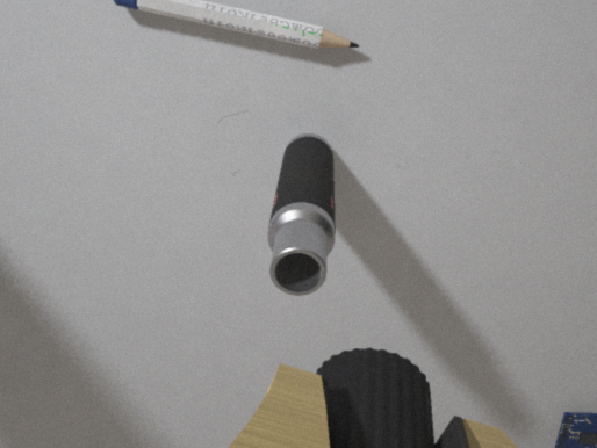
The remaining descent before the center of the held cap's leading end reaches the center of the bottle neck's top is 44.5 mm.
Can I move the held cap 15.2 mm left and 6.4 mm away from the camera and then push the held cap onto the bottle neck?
No. Tilt the held cap's tail end 6° right and 5° towards the camera, pivoting on its leading end. Then make that move, and push it straight on.
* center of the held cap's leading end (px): [371, 389]
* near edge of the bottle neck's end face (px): [297, 248]
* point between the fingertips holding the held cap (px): [370, 431]
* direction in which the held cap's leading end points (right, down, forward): [0.12, -0.47, 0.87]
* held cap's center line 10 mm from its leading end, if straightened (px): [375, 439]
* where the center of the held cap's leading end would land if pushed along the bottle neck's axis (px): [357, 252]
